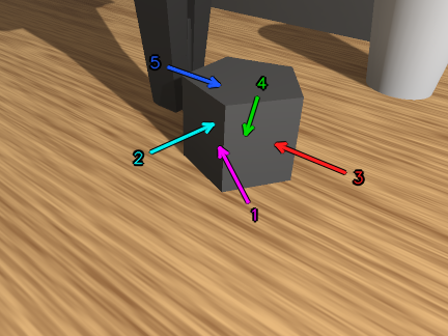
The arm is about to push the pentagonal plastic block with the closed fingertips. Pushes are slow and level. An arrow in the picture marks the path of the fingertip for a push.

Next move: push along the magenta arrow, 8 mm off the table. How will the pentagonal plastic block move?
It slides, and turns clockwise by about 35° (seen from above).
